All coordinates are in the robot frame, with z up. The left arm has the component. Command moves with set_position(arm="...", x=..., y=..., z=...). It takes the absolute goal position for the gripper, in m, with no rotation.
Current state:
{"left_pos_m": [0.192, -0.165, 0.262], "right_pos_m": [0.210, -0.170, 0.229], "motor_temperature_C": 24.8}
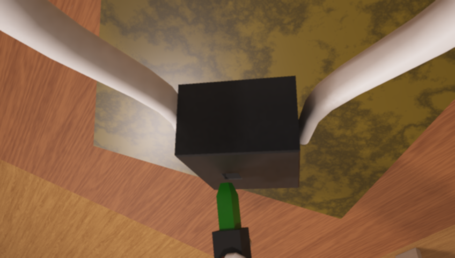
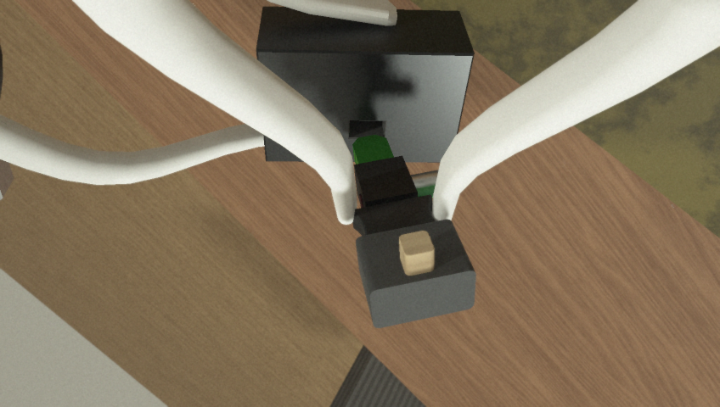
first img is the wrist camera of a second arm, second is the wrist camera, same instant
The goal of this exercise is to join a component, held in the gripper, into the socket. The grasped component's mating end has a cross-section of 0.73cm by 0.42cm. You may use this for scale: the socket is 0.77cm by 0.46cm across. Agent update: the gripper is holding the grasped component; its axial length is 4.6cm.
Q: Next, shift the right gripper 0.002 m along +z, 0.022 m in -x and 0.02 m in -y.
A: set_position(arm="right", x=0.188, y=-0.190, z=0.231)
